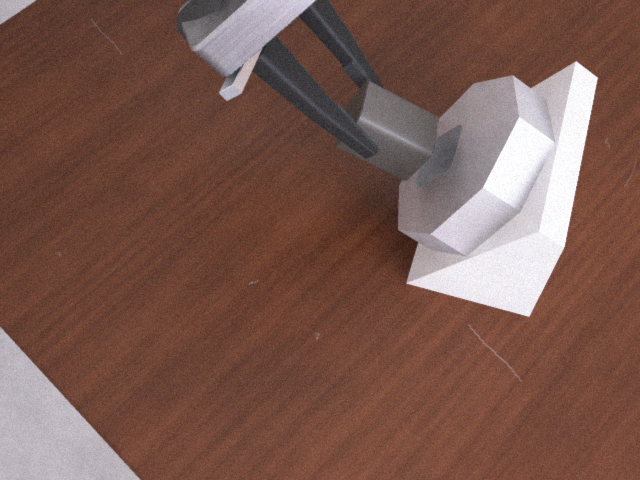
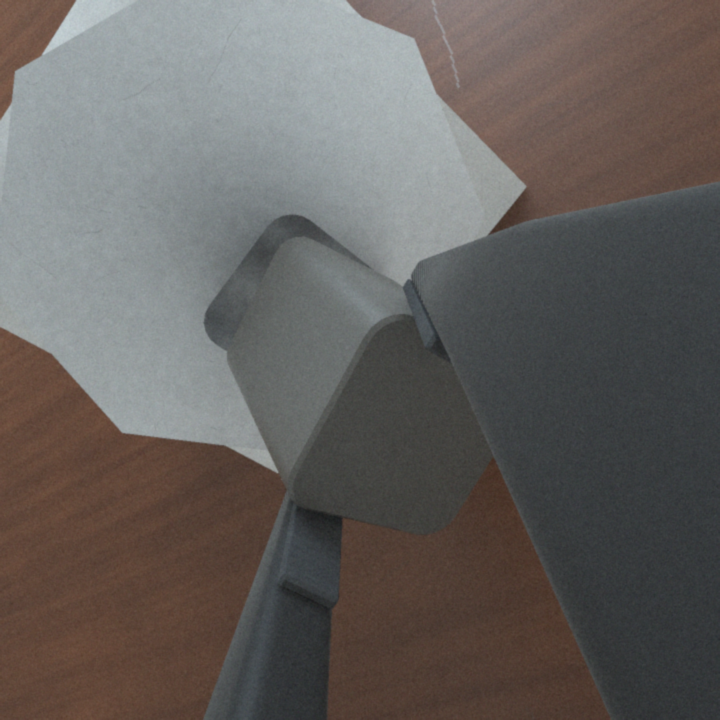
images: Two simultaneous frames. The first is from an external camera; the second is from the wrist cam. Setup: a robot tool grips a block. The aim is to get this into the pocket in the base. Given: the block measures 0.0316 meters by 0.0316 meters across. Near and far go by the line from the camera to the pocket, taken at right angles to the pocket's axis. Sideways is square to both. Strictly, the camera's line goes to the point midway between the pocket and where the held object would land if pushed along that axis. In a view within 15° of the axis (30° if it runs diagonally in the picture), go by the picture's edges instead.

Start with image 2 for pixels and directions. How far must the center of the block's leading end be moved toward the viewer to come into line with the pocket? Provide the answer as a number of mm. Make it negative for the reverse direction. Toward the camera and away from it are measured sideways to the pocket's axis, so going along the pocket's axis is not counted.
1
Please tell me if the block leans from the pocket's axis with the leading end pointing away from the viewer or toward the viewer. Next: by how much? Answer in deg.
5 degrees toward
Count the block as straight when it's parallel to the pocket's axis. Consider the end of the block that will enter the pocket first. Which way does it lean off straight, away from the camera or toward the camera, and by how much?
Toward the camera, 5°
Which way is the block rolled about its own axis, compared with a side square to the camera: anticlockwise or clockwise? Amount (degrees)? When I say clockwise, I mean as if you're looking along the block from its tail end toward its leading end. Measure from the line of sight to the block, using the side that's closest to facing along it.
23 degrees anticlockwise
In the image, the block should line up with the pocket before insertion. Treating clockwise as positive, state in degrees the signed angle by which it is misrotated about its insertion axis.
-10°
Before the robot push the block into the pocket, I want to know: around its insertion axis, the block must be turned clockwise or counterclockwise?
Clockwise
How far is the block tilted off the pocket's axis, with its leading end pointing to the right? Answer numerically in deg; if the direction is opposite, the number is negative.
-5
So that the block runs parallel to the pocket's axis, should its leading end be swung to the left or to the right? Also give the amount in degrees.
5 degrees right
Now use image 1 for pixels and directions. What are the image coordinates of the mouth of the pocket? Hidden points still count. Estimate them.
(438, 156)
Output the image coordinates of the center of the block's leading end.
(421, 149)
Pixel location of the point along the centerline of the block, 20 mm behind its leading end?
(391, 133)
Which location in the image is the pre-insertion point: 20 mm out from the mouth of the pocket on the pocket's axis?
(410, 138)
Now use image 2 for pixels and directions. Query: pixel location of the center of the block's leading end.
(318, 327)
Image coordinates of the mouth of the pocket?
(301, 310)
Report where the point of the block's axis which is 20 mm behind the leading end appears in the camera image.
(352, 365)
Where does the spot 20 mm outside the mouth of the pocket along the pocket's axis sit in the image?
(319, 342)
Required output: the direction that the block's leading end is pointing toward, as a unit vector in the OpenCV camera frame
[-0.37, -0.40, 0.84]
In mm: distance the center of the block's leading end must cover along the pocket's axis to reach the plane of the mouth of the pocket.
11 mm
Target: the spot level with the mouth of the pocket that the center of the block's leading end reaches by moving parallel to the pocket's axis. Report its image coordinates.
(308, 311)
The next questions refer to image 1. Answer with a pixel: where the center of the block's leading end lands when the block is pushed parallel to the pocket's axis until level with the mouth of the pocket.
(436, 158)
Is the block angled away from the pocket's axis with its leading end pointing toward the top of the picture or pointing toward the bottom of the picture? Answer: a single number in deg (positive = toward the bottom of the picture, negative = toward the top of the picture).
-6
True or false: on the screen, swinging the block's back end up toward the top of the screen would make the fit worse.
False
